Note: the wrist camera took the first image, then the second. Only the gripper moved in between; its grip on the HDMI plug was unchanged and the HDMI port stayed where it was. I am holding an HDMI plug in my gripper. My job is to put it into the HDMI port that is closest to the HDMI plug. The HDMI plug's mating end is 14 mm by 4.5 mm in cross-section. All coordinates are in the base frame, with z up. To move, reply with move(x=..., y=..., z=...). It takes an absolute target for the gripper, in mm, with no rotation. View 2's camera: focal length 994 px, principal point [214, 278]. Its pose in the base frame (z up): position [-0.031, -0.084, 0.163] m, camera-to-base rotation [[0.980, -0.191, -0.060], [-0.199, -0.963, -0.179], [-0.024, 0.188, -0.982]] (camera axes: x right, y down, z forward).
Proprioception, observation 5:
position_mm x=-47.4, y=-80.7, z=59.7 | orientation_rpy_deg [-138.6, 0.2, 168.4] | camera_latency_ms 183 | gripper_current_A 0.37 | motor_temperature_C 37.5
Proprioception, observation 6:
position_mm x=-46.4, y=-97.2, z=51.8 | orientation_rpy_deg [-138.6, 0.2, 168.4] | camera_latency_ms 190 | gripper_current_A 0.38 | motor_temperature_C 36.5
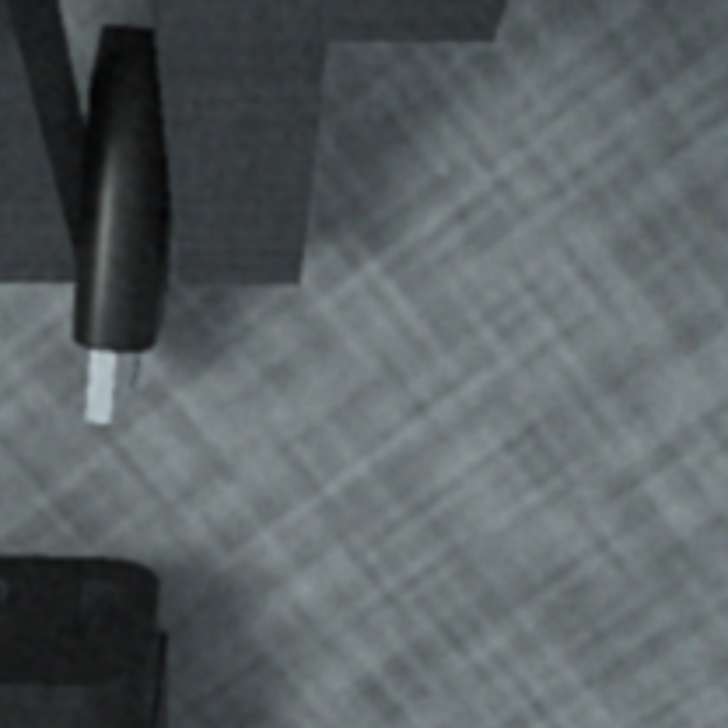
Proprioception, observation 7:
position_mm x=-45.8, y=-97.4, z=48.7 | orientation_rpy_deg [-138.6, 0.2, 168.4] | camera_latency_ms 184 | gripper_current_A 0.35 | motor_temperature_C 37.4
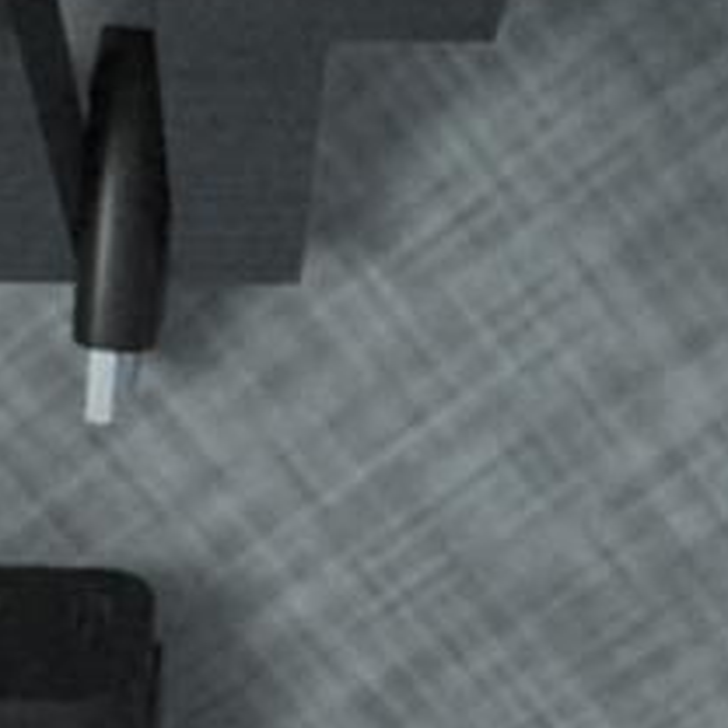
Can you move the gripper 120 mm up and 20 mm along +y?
move(x=-45.8, y=-77.4, z=168.7)
